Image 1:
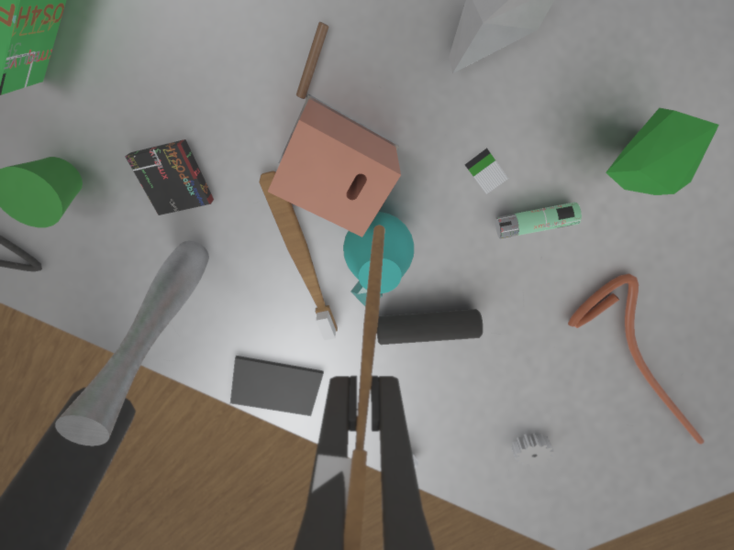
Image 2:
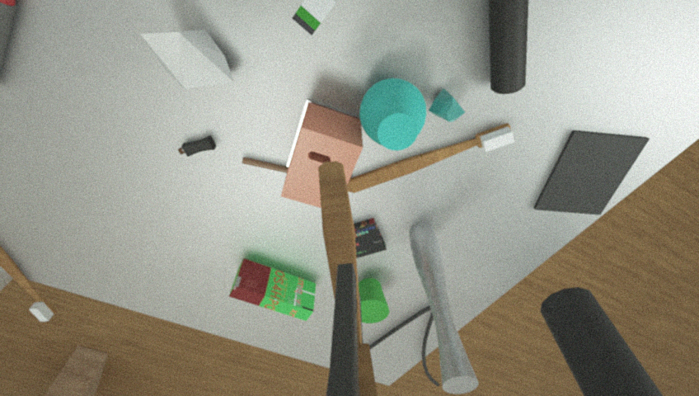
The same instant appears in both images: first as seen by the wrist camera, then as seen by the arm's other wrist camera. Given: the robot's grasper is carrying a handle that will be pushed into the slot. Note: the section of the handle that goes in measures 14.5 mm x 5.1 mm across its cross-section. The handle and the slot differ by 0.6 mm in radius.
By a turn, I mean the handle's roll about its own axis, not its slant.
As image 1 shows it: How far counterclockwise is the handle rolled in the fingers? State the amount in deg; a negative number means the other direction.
-5
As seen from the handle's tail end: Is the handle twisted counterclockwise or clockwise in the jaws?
Clockwise
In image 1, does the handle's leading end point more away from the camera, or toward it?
Away
